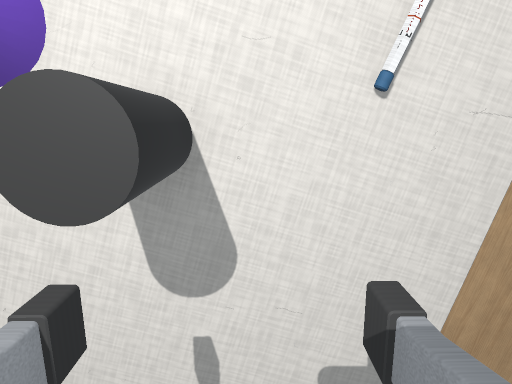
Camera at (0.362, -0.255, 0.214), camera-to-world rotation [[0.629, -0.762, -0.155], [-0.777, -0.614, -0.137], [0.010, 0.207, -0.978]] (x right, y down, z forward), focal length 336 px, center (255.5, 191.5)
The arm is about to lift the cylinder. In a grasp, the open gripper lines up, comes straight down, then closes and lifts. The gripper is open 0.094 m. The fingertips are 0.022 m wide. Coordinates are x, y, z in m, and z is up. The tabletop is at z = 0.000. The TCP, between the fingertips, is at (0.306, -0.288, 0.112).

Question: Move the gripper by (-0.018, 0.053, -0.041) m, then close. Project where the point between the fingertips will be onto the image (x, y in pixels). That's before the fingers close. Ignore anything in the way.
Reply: (111, 224)

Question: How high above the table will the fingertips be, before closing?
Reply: 0.071 m

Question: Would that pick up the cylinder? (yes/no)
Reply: no
